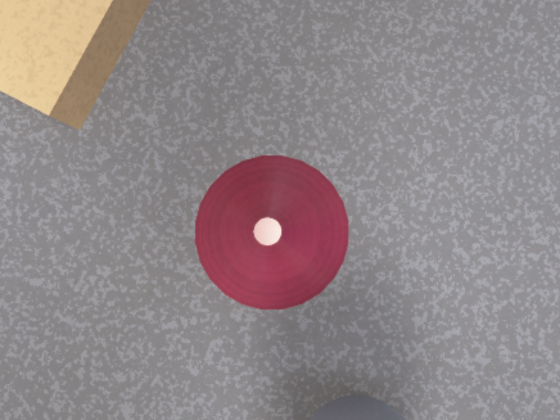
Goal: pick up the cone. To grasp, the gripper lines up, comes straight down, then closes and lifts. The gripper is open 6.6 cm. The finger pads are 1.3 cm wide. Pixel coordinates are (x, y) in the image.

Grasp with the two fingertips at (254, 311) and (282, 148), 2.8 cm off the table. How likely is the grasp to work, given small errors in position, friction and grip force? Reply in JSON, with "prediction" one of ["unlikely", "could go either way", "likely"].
{"prediction": "unlikely"}
